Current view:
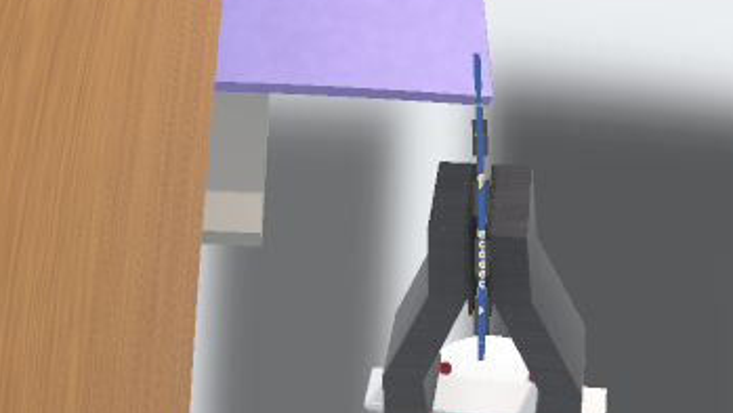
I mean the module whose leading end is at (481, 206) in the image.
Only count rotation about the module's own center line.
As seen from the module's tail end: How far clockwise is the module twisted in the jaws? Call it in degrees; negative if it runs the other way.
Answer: 4
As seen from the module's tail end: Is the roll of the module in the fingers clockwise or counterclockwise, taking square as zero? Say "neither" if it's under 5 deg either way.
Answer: neither
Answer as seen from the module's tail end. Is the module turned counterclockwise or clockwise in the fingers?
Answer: clockwise
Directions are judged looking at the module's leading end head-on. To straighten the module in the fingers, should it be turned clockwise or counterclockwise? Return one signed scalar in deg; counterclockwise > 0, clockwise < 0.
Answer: -4
